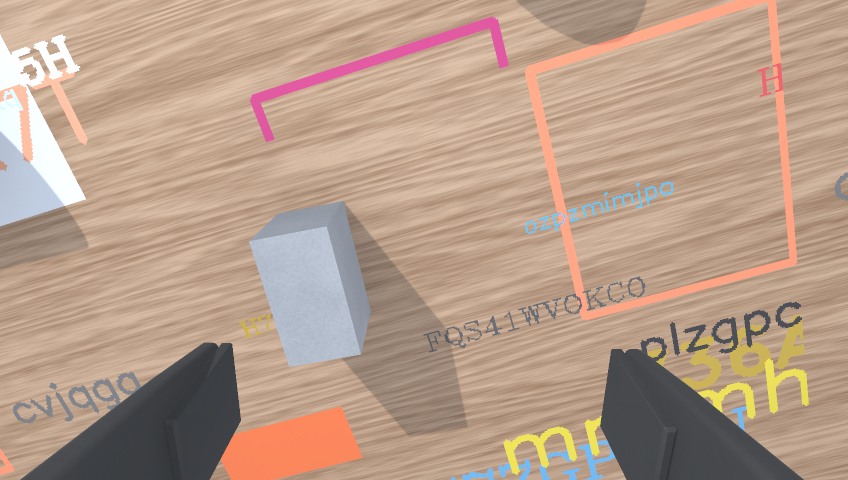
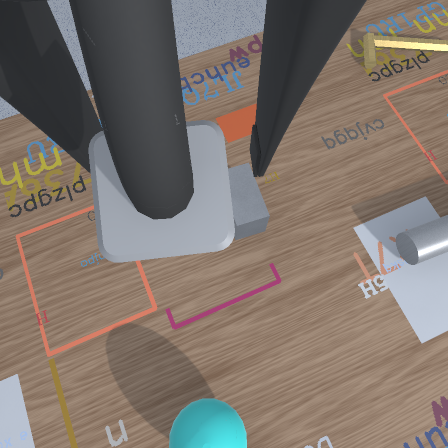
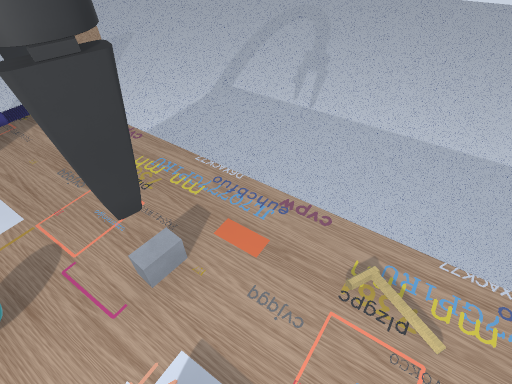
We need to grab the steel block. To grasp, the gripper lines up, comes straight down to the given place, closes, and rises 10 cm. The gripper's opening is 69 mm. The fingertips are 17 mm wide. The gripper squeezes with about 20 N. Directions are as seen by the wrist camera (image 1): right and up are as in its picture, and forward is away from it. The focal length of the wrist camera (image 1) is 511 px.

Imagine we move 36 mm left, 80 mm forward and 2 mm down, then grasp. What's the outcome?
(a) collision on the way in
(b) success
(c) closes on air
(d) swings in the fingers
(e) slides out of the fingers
b

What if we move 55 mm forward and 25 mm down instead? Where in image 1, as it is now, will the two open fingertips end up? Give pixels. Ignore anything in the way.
(305, 416) and (539, 420)
